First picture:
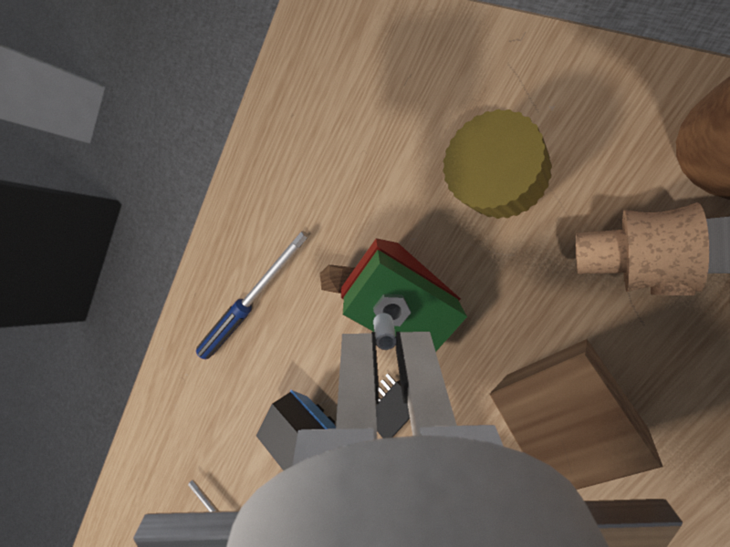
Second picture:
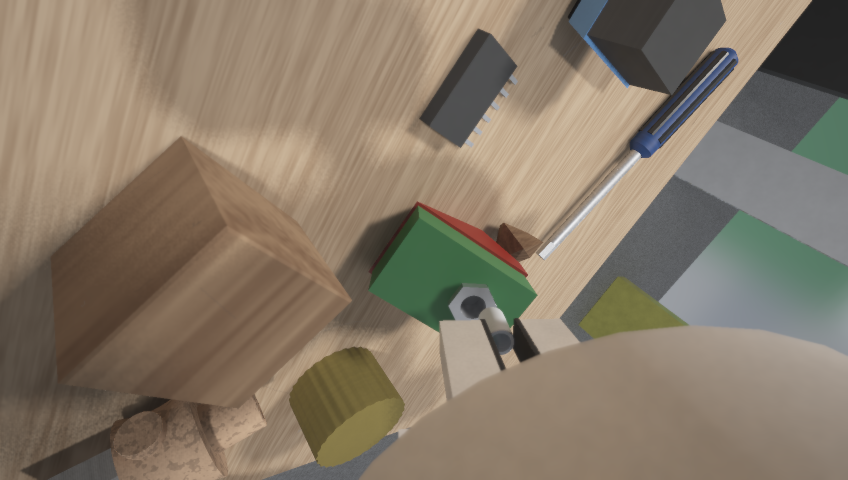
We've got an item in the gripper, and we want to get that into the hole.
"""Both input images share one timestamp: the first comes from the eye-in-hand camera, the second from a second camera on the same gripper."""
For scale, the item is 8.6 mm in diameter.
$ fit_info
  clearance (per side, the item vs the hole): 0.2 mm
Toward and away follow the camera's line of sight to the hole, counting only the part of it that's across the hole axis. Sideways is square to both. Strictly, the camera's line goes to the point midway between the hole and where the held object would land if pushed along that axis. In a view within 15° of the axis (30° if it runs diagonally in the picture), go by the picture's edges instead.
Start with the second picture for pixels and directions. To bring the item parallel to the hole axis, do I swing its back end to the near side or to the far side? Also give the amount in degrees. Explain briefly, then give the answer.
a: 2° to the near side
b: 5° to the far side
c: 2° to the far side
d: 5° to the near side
If it were straight, the item would be seen about 31° from end-on
It's seen about 29° from end-on
Its back end leans 31 - 29 = 2° to the near side, so its tip points to the far side
Answer: c
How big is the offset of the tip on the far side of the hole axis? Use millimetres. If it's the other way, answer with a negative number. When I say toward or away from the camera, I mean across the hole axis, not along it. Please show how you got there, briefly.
The second picture: tip at (491, 318), hole at (473, 307)
The first picture: tip at (383, 321), hole at (392, 312)
Let g be the gap along the axis, d the offset away from the second picture's camera, and s the offset to the right in the second picture
s ≈ 4.4 mm
In the second picture it looks 5.4 mm out along the axis: 0.48 g + 0.88 d - 0.03 s = 5.4
In the first picture it looks 3.5 mm out along the axis: 0.5 g - 0.85 d + 0.17 s = 3.5
Solving: g = 8.4 mm, d = 1.7 mm
Answer: 1.7
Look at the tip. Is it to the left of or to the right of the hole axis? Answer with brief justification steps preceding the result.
Tip at (491, 318), hole at (473, 307)
Gap along the axis ≈ 8.3 mm
Pushed straight in, it lands at (486, 307)
Its miss has a component of 12.7 px right
Scale that way ≈ 2.86 px/mm
Offset = 12.7 / 2.86 = 4.4 mm
Answer: right
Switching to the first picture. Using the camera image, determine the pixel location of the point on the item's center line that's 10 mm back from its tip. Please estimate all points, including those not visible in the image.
(385, 334)
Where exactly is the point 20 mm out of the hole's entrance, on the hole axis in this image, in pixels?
(396, 335)
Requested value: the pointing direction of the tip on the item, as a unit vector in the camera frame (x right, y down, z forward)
[-0.03, -0.44, 0.90]
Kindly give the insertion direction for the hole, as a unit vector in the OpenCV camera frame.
[-0.02, -0.40, 0.91]
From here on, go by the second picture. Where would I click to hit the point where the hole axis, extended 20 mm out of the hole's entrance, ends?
(483, 337)
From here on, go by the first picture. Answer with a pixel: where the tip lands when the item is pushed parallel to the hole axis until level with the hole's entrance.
(382, 312)
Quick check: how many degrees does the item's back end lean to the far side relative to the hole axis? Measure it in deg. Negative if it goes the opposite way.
2
